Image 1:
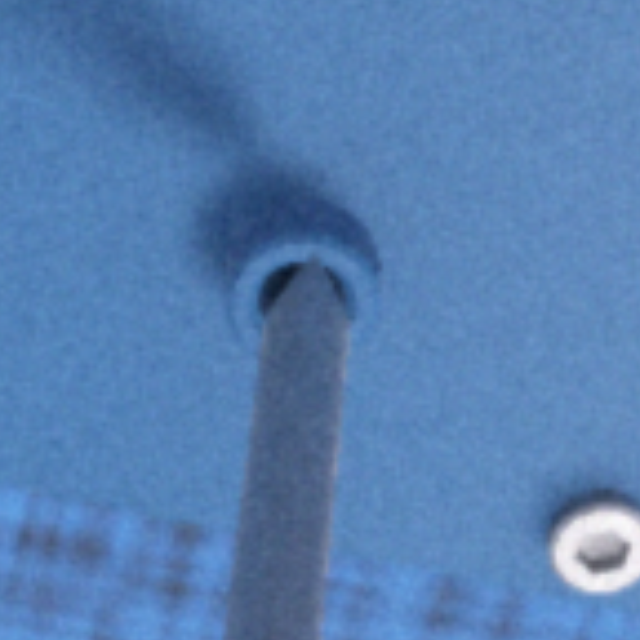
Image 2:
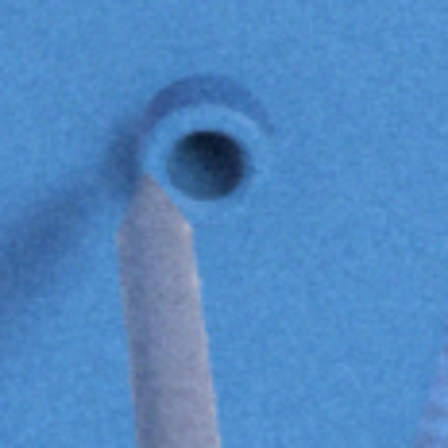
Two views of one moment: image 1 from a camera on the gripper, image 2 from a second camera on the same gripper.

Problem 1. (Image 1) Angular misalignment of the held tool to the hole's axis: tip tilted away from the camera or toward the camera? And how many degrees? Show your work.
Tip at [314, 260]
20 mm back along its center line: [289, 482]
If it were straight, that would be at [316, 465]
The difference has a component of 17.9 px away from the camera
At about 17.65 px/mm, that's 17.9 / 17.65 = 1.0 mm
Its rear end leans asin(1.0 / 20) = 3° that way, so its tip points toward the camera
Answer: 3° toward
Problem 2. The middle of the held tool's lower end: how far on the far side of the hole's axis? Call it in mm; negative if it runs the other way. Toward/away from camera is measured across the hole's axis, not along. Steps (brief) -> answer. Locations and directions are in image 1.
Image 1: tip at [314, 260], hole at [302, 305]
Image 2: tip at [146, 177], hole at [205, 170]
Let g be the gap along the axis, d the offset away from image 1's camera, and s the offset to the right in image 1
s ≈ 0.7 mm
In image 1 it looks -2.3 mm out along the axis: 0.49 g + 0.87 d = -2.3
In image 2 it looks -3.6 mm across the axis (right is positive): 1.0 d - 0.03 s = -3.6
Solving: g = 1.7 mm, d = -3.6 mm
Answer: -3.6
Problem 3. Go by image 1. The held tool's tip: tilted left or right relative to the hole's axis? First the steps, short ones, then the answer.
Tip at [314, 260]
20 mm back along its center line: [289, 482]
If it were straight, that would be at [316, 465]
The difference has a component of 27.0 px left
At about 20.92 px/mm, that's 27.0 / 20.92 = 1.3 mm
Its rear end leans asin(1.3 / 20) = 4° that way, so its tip points right
Answer: right
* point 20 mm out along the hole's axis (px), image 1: [303, 510]
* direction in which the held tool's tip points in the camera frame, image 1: [0.12, -0.67, 0.73]
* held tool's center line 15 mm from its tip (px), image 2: [163, 319]
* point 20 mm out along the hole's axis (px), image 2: [214, 344]
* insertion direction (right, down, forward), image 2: [-0.02, -0.64, 0.77]
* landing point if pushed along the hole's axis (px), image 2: [146, 165]
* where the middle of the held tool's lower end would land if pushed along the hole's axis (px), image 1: [314, 246]
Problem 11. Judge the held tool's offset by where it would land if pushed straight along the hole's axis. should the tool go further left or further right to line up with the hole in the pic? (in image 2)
further right
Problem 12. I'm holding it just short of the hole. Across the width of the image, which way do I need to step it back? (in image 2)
To the right.
